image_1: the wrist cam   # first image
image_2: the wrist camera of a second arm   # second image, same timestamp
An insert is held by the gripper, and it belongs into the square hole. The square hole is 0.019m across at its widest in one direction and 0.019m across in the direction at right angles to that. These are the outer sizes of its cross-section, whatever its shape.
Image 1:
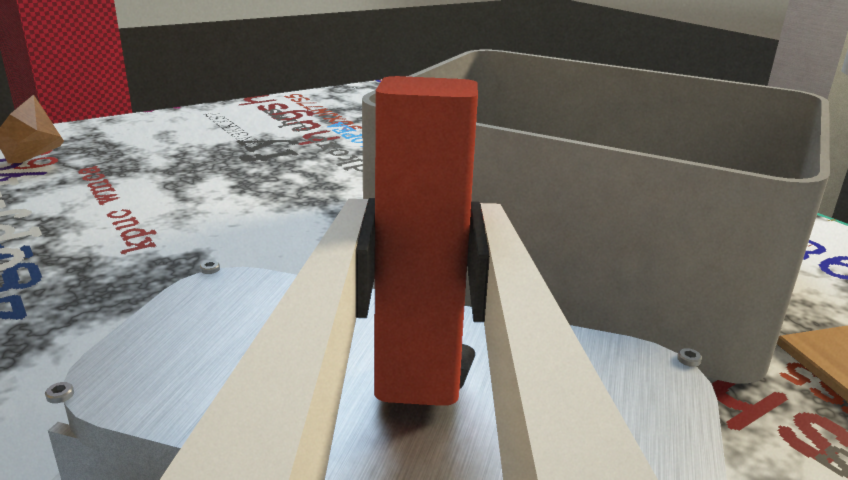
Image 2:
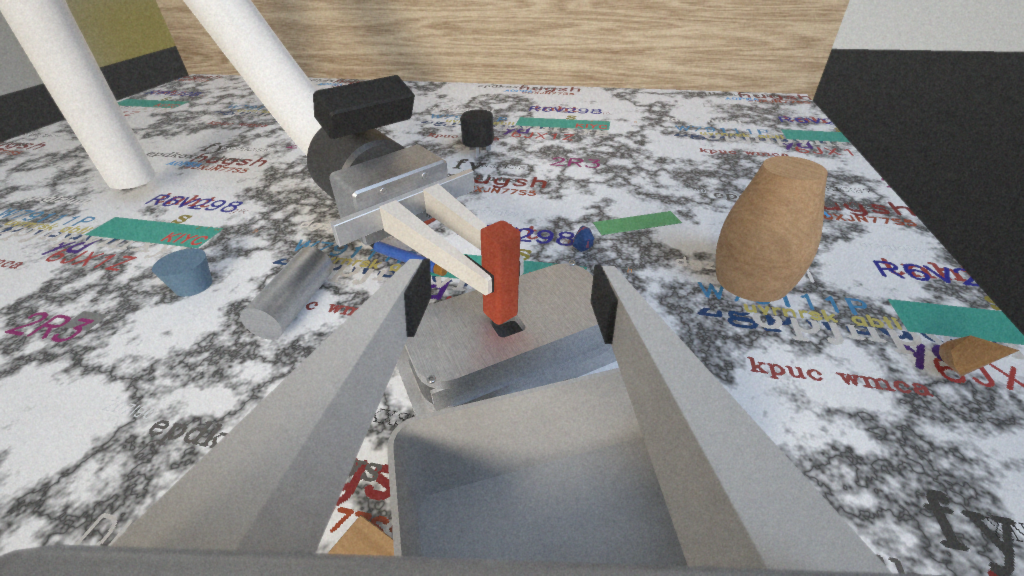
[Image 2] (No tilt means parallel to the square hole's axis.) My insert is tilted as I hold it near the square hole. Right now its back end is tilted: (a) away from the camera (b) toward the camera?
b
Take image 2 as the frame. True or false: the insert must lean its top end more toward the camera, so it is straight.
False
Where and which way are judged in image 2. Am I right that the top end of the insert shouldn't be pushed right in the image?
Yes
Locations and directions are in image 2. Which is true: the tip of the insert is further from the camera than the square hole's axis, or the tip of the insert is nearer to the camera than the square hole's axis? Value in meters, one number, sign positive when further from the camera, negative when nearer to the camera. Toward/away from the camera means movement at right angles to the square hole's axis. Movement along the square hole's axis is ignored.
0.0097
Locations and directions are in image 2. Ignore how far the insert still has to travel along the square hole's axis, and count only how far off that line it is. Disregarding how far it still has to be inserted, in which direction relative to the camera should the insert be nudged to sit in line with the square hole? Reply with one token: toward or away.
toward
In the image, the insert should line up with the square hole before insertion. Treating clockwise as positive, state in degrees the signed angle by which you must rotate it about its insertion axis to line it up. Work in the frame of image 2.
+13°
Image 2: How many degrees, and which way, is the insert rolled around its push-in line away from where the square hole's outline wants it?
13° counterclockwise.
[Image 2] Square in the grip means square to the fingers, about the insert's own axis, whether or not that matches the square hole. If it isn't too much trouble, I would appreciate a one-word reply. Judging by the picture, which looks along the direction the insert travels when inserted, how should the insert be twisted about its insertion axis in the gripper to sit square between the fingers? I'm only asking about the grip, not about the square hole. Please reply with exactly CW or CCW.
CCW
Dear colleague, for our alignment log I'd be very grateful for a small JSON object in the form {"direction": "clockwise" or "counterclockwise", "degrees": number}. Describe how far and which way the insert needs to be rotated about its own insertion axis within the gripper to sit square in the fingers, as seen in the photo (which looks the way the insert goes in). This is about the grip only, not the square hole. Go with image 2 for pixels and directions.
{"direction": "counterclockwise", "degrees": 3}
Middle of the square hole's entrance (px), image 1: (430, 361)
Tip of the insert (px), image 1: (418, 379)
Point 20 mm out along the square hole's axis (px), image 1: (433, 288)
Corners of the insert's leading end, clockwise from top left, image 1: (381, 354), (459, 359), (458, 406), (371, 401)
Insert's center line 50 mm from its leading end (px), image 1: (425, 158)
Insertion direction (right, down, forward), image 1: [-0.03, 0.89, 0.45]
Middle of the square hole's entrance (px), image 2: (507, 324)
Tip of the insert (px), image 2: (500, 311)
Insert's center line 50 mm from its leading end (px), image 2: (500, 251)
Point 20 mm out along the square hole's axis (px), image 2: (506, 301)
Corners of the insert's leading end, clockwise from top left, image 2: (481, 310), (502, 298), (519, 313), (498, 325)
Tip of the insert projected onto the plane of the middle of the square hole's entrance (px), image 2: (500, 315)
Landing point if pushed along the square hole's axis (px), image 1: (417, 389)
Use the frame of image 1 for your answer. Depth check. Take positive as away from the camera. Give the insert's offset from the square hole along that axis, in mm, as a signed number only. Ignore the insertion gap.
-10.3
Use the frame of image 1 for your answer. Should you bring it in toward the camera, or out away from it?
Out away from it
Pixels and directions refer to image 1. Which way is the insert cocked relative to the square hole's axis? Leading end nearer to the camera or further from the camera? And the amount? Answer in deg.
Nearer, 4°
